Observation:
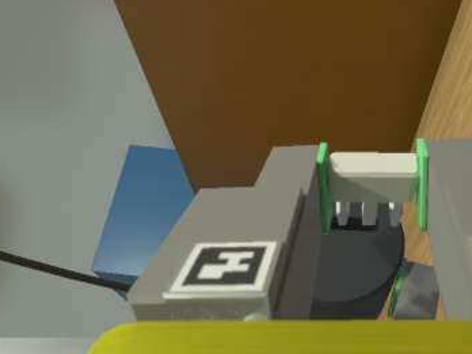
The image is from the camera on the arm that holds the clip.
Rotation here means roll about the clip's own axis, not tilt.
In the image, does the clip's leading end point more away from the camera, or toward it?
away
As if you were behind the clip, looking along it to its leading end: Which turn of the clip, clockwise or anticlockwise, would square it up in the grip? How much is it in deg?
0°
